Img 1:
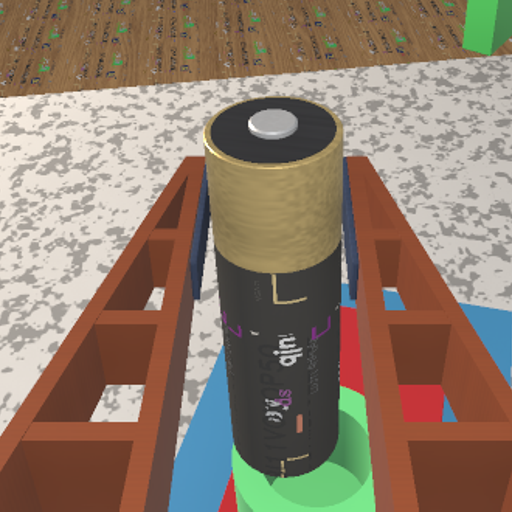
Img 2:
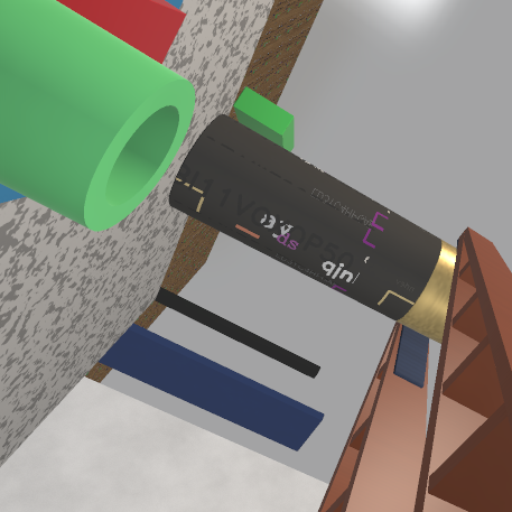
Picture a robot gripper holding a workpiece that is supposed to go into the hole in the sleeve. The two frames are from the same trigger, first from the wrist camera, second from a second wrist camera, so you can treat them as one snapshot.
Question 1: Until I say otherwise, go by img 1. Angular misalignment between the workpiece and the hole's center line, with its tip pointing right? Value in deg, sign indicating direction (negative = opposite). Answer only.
-0.4
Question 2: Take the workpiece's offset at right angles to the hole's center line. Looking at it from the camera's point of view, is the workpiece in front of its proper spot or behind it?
front
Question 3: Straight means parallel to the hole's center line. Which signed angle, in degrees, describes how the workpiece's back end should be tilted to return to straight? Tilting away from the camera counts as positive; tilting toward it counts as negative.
-3.1°
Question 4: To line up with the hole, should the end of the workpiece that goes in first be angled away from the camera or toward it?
away
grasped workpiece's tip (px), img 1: [285, 430]
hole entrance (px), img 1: [316, 452]
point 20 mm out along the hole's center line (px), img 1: [315, 391]
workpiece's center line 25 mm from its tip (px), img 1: [282, 341]
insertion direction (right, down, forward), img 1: [0.03, 0.82, 0.57]
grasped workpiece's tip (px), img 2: [197, 159]
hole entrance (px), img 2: [144, 156]
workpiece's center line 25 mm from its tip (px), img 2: [313, 222]
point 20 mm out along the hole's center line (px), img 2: [238, 208]
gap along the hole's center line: 0.0093 m
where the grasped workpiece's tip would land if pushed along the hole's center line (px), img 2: [150, 133]
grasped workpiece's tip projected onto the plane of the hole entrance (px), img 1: [287, 458]
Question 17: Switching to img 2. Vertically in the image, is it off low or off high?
High
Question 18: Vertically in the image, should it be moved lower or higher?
Lower
